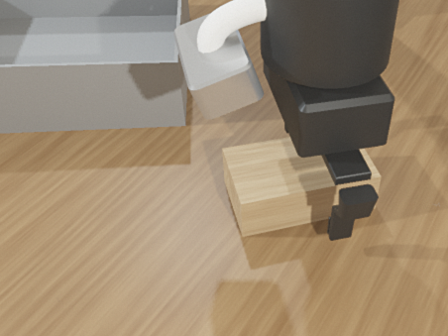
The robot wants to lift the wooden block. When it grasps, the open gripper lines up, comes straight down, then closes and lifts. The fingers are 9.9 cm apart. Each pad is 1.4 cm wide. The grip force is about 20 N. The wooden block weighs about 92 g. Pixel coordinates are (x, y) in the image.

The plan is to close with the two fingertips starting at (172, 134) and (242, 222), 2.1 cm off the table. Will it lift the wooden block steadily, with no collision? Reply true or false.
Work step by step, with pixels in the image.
Way in: clear.
The fingers overlap it by 1.0 cm from their tips.
They only catch its edge, so the first finger pushes it aside.
Answer: false
